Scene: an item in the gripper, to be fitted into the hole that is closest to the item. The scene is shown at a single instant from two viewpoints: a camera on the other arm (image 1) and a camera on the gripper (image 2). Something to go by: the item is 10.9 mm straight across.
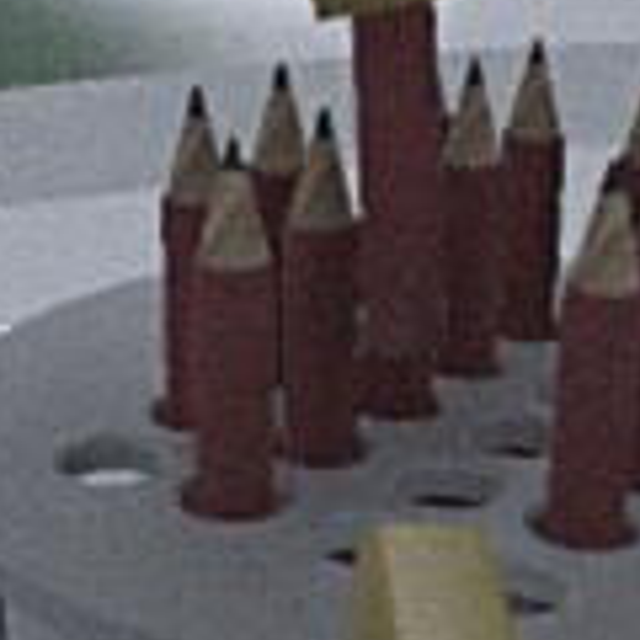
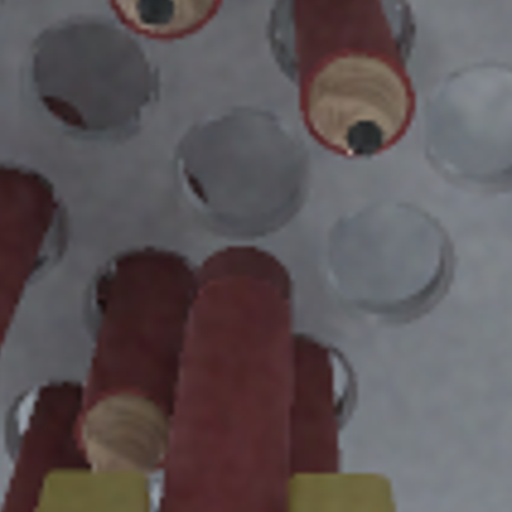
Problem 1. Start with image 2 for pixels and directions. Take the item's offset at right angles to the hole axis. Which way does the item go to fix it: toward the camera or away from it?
Toward the camera, 6.8 mm.

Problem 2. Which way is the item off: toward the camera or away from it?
Away from the camera, 6.8 mm.

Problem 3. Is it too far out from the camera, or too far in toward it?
Too far out from the camera, 6.8 mm.

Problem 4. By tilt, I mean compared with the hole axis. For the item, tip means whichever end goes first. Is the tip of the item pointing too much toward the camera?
Yes

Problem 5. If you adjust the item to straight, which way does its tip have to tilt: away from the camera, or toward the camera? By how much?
Away from the camera, 3 degrees

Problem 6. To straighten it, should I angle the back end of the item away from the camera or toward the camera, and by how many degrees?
Toward the camera, 3 degrees
